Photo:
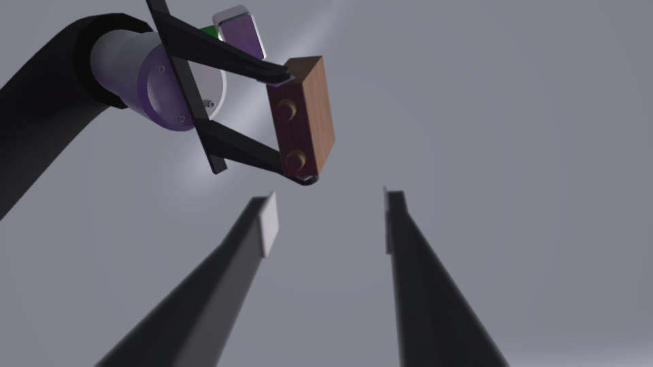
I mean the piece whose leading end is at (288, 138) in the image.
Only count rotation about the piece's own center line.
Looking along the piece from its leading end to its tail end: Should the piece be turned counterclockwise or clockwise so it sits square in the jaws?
Counterclockwise
